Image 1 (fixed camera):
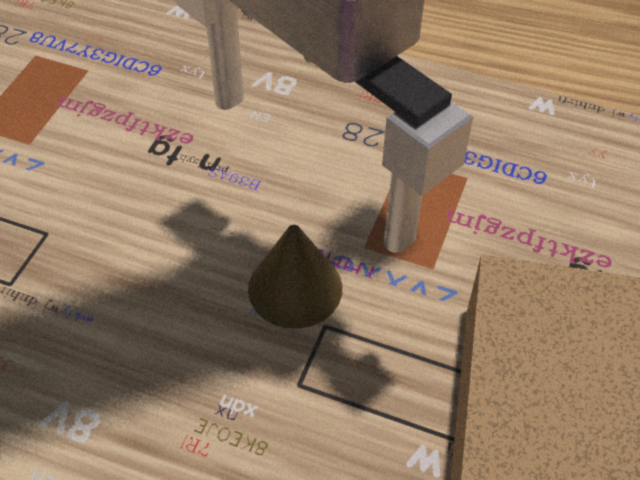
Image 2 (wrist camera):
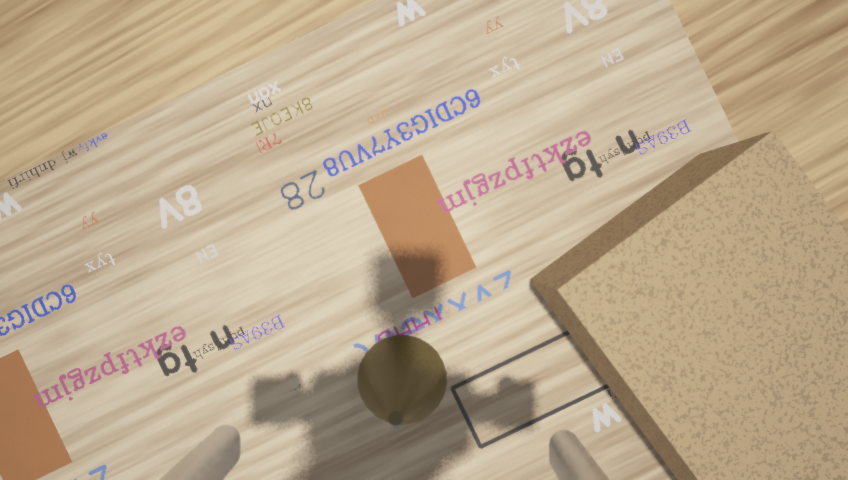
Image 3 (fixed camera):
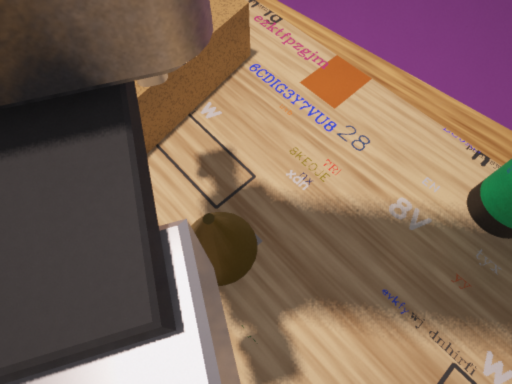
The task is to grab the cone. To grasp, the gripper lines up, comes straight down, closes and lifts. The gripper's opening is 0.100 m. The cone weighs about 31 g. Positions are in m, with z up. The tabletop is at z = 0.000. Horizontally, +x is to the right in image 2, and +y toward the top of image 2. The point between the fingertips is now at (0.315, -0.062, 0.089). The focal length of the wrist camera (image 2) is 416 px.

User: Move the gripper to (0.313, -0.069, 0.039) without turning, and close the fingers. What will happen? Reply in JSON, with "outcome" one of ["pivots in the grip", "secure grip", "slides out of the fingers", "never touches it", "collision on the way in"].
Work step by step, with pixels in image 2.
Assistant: Open fingertips: (286, 406) and (510, 409)
Their height above the table: 0.039 m
Way in: clear.
The fingers overlap it by 0.010 m from their tips.
Width at the pads: 0.013 m
Once gripped, the pads press on it about 25° from head-on.
Weight: about 31 g
Center of mass: (400, 388), 0.000 m horizontally from the middle of where it's gripped
The pads can hold that.
Answer: {"outcome": "secure grip"}

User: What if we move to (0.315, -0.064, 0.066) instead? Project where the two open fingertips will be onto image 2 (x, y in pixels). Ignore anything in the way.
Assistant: (267, 421) and (530, 425)

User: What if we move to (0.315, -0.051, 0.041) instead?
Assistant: (289, 367) and (516, 370)

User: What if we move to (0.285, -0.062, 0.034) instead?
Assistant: (229, 386) and (446, 389)

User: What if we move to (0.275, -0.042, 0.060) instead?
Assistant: (171, 359) and (424, 363)

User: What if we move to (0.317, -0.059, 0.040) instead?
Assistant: (295, 383) and (520, 387)

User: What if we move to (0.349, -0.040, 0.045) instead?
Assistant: (365, 346) and (598, 349)
